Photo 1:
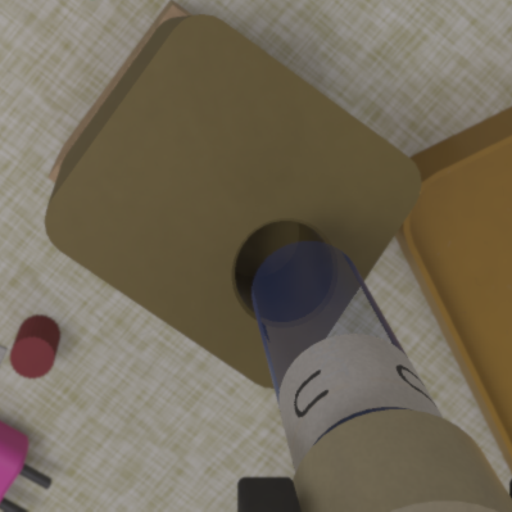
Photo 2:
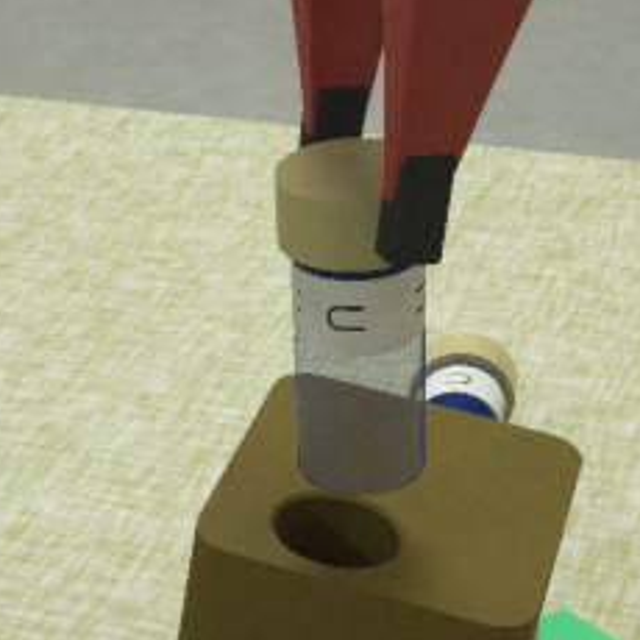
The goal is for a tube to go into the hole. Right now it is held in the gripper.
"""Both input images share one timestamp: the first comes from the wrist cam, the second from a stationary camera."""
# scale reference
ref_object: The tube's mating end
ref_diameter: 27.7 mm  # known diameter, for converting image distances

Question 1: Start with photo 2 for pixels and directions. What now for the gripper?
Swing the tube's rear end 11 degrees right, pivoting on its leading end. Shift the tube 2.4 mm left and 1.2 mm towards the camera. Then slide it straight in.
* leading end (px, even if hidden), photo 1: (305, 289)
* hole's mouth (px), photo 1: (285, 272)
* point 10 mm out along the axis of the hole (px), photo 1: (296, 288)
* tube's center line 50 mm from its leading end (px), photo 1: (378, 468)
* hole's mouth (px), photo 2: (337, 528)
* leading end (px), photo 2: (361, 466)
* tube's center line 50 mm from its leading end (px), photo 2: (357, 261)
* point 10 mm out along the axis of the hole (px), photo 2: (344, 491)
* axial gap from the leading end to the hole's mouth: 16.6 mm
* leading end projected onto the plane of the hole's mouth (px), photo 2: (348, 527)
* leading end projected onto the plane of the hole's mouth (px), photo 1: (285, 263)
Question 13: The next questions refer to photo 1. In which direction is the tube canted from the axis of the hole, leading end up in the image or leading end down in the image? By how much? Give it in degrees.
up, 10 degrees
